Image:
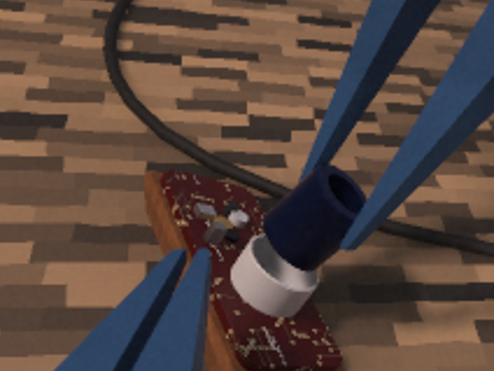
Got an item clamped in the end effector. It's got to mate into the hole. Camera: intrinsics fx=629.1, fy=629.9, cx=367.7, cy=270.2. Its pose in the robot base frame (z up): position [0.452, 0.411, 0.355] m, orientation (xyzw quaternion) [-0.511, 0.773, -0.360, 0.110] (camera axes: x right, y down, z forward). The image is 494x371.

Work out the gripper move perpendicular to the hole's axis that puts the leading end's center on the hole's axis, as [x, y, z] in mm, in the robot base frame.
[-2.7, -0.7, -0.3]
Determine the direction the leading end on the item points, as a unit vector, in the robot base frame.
[0.18, 0.53, -0.83]
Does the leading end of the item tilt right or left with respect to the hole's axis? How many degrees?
11° left
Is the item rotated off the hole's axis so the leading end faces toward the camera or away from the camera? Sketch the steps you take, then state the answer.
If it were straight, the item would be seen about 62° from end-on
It's seen about 59° from end-on
Its tail end leans 62 - 59 = 3° toward the camera, so its leading end points away from the camera
=> away
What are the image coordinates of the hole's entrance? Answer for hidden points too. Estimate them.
(285, 261)
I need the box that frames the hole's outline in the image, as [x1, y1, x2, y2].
[252, 236, 316, 289]
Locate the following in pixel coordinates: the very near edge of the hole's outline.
(273, 277)
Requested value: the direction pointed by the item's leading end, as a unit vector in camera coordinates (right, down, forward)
[-0.70, 0.54, 0.46]
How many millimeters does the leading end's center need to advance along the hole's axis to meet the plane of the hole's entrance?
8.7 mm
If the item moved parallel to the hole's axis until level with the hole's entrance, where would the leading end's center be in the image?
(281, 256)
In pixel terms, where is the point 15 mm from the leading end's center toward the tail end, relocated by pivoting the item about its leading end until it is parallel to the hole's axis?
(313, 210)
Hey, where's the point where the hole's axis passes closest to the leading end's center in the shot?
(297, 245)
